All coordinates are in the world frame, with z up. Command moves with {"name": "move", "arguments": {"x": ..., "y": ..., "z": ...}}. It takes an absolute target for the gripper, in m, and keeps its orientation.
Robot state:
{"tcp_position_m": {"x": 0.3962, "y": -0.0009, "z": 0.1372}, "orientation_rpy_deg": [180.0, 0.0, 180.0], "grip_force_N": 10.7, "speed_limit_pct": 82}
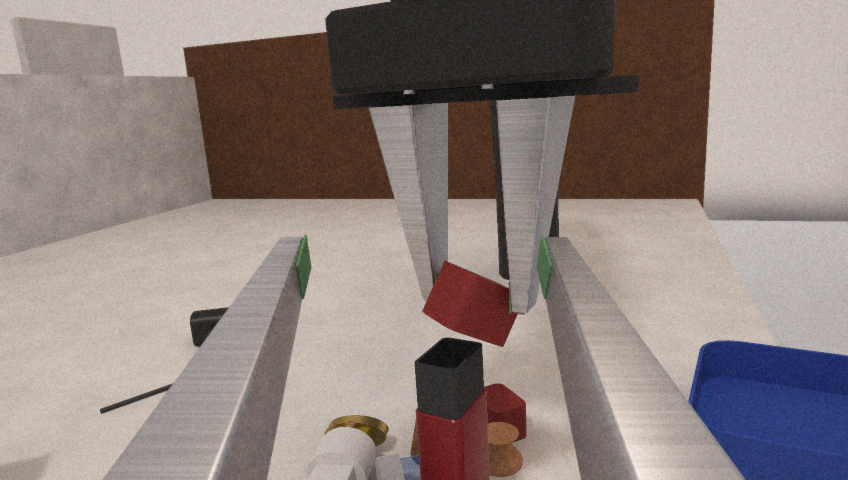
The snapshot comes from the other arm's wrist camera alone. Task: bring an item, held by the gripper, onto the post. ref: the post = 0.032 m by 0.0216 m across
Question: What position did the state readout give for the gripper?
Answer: {"x": 0.3962, "y": -0.0009, "z": 0.1372}
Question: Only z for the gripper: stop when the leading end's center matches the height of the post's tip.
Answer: {"name": "move", "arguments": {"x": 0.3962, "y": -0.0009, "z": 0.1243}}
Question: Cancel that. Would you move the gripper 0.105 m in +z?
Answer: {"name": "move", "arguments": {"x": 0.3962, "y": -0.0009, "z": 0.2422}}
